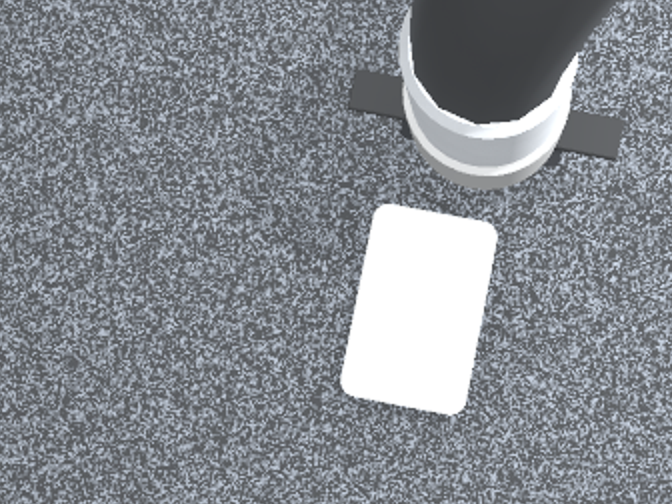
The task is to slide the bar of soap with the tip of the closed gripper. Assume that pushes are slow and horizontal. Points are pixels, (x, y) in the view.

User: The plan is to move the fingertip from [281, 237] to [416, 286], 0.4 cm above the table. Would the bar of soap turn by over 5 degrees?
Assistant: Yes.

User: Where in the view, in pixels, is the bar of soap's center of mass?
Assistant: [420, 309]
